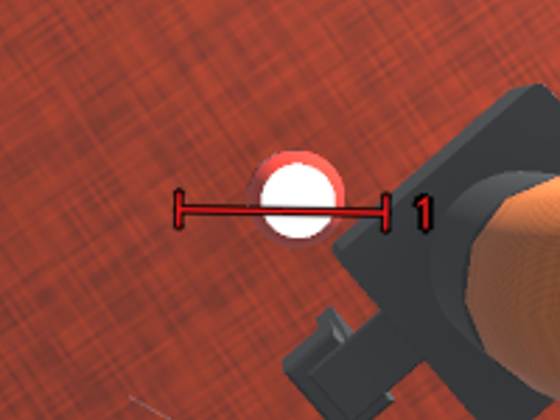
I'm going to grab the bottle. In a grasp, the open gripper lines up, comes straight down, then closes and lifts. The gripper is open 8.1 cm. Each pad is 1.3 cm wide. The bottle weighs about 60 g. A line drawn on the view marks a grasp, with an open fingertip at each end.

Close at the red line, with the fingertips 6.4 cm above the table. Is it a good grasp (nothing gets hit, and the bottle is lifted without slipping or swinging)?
Yes
